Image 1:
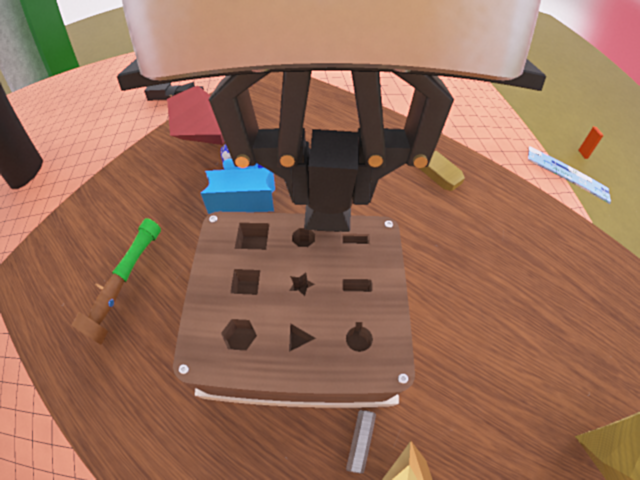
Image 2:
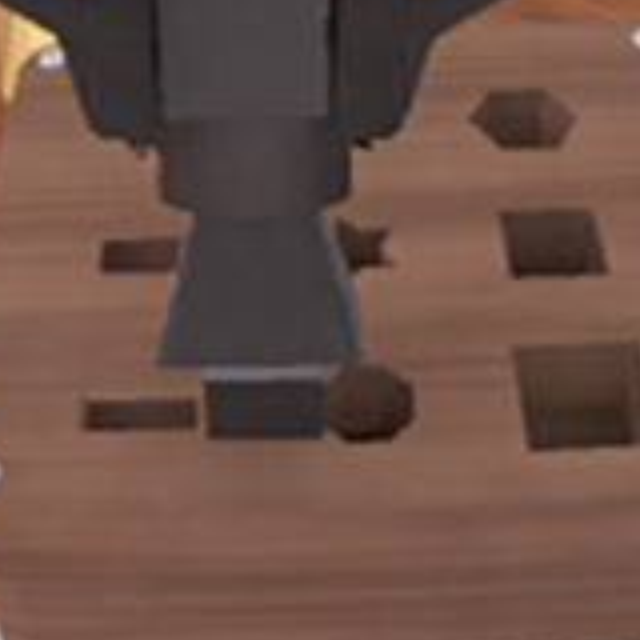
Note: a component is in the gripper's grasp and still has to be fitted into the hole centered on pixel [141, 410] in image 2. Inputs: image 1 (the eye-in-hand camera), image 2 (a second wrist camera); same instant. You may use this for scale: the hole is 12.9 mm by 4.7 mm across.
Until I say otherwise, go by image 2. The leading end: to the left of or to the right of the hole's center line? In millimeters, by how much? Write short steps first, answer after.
Leading end at x=266, y=428, hole at x=141, y=410
Gap along the axis ≈ 2.2 mm
Pushed straight in, it lands at x=266, y=440
Its miss has a component of 120.8 px to the right
Scale that way ≈ 8.86 px/mm
Offset = 120.8 / 8.86 = 13.6 mm
Answer: right, 13.6 mm
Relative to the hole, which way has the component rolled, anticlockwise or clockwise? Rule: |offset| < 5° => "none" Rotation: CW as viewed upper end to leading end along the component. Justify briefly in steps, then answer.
Across its leading end, its midline runs from x=211, y=428 to x=320, y=427
Matched to the hole, that would run from x=211, y=429 to x=320, y=426
So it's rolled about 2° clockwise
Answer: none
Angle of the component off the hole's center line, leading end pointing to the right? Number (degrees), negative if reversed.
-2
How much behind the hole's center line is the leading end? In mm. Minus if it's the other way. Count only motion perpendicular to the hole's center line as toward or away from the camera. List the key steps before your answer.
Image 2: leading end at x=266, y=428, hole at x=141, y=410
Image 1: leading end at x=326, y=227, hole at x=355, y=238
Let g be the gap along the axis, d the offset away from image 2's camera, and s the offset to the right in image 2
s ≈ 13.6 mm
In image 2 it looks -4.2 mm out along the axis: 0.64 g + 0.76 d - 0.05 s = -4.2
In image 1 it looks 2.9 mm out along the axis: 0.57 g - 0.78 d - 0.25 s = 2.9
Solving: g = 2.2 mm, d = -6.5 mm
Answer: -6.5
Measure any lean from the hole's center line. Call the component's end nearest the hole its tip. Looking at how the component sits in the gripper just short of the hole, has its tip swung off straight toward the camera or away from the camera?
Its tip has swung 15° toward the camera.
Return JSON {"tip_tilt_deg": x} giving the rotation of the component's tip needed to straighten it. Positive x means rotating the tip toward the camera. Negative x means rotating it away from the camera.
{"tip_tilt_deg": -15}
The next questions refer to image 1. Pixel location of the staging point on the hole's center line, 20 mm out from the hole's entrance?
x=360, y=213
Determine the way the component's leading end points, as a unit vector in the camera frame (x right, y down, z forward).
[-0.05, 0.34, 0.94]
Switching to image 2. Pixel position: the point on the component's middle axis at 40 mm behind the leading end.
x=250, y=89
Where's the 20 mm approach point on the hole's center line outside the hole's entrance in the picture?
x=121, y=288
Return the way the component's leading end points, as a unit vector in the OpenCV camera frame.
[0.05, 0.87, 0.49]
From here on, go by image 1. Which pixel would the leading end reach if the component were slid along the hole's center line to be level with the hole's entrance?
x=326, y=229
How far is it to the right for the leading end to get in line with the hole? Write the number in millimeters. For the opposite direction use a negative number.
14.8
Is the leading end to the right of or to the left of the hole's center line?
left
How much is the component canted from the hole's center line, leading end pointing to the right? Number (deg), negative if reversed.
-2
